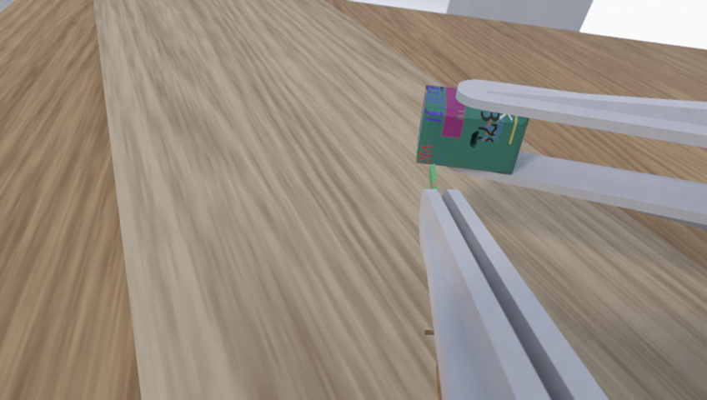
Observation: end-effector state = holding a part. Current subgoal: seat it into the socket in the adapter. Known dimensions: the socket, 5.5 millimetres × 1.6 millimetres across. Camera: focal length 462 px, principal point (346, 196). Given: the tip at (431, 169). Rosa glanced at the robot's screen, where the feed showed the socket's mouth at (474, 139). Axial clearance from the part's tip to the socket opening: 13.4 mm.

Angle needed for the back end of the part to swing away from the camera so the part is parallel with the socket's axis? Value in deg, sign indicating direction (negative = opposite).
-18
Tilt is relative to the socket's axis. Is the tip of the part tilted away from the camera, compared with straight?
No
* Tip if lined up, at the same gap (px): (477, 165)
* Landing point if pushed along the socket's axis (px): (431, 144)
